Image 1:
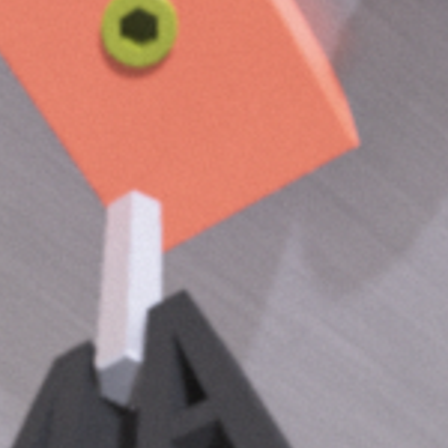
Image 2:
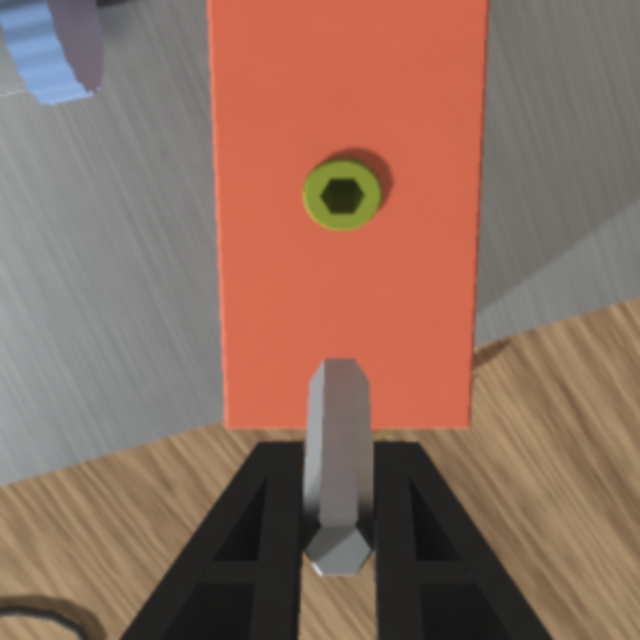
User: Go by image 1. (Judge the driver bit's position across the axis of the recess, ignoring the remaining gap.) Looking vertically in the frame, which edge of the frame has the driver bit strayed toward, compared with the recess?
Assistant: The bottom edge
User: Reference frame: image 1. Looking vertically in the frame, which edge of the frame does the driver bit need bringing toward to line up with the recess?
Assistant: The top edge
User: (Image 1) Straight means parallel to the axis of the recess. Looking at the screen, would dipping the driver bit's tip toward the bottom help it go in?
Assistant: Yes
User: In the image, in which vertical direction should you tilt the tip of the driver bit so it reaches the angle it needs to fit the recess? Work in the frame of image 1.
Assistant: Down
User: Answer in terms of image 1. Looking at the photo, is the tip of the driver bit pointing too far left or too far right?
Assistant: It's pointing too far left.
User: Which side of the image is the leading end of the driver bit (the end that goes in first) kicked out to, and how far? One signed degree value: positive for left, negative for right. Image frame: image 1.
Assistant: 3°
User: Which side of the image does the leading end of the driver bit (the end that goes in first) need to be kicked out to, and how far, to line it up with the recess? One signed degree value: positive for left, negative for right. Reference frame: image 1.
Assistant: -3°
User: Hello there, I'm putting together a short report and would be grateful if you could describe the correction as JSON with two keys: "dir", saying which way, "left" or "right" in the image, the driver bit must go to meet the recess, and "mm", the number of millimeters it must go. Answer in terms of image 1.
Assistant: {"dir": "left", "mm": 4}
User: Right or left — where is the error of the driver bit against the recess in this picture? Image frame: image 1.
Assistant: Right
